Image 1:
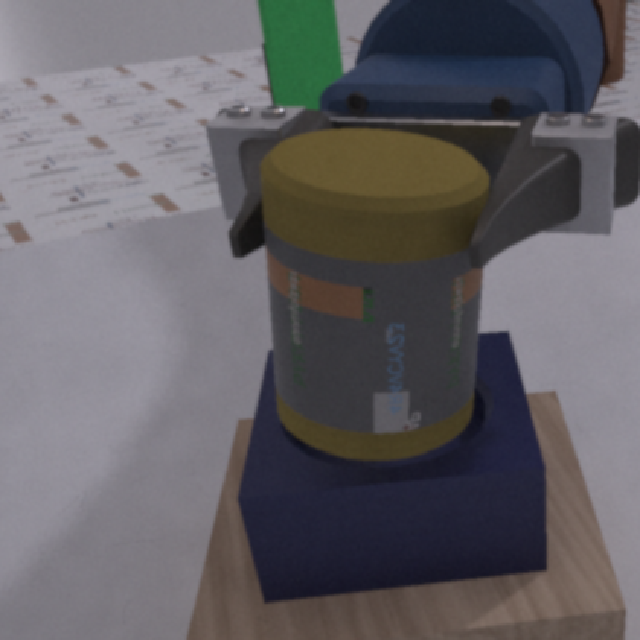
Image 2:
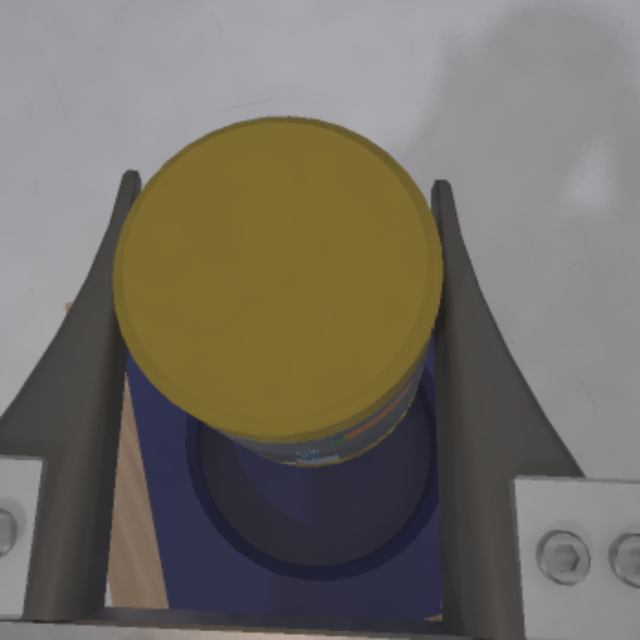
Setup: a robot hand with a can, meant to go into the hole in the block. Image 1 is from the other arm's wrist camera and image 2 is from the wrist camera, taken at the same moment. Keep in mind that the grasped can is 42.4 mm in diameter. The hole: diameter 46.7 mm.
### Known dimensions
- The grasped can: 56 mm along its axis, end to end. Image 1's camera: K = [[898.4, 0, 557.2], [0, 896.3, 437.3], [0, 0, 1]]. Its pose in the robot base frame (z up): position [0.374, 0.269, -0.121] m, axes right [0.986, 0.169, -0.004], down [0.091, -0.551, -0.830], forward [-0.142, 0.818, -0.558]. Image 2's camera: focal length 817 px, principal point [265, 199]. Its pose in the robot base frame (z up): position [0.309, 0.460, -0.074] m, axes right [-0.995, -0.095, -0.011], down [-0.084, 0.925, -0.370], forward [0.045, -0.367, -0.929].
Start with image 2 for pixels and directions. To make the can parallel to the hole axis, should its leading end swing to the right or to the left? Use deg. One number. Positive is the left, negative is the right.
+7
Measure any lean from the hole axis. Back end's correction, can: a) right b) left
a
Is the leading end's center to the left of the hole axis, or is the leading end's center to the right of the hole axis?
Left
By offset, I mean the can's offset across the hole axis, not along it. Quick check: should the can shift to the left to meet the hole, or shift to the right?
It should shift to the right.
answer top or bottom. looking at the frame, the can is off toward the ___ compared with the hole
top
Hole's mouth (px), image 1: [388, 406]
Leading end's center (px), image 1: [377, 409]
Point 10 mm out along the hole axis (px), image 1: [384, 370]
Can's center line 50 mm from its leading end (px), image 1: [377, 192]
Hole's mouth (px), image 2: [317, 435]
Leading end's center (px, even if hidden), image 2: [308, 349]
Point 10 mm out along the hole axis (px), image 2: [320, 429]
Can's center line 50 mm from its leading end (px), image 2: [277, 273]
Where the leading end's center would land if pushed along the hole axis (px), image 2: [307, 358]
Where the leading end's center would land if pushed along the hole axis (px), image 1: [381, 441]
